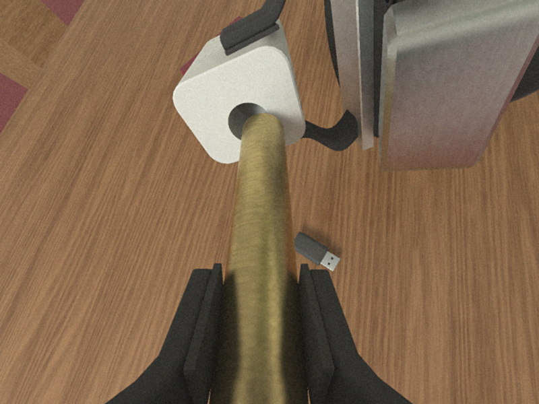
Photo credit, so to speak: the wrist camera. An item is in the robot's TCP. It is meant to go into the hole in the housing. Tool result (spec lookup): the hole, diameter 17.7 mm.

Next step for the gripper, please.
Move the item 5.9 mm left and 2.2 mm toward the camera. Then slide it straight in.
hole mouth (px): (249,124)
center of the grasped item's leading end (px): (263,132)
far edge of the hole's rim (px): (248,142)
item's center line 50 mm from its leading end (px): (261,240)
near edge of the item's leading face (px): (265,113)
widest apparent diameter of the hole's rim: 44 px
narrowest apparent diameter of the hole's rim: 39 px
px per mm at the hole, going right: 2.4
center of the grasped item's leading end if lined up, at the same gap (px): (249,126)
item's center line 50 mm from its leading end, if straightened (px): (260,237)
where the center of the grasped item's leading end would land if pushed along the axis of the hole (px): (263,130)
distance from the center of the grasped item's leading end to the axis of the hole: 6.3 mm
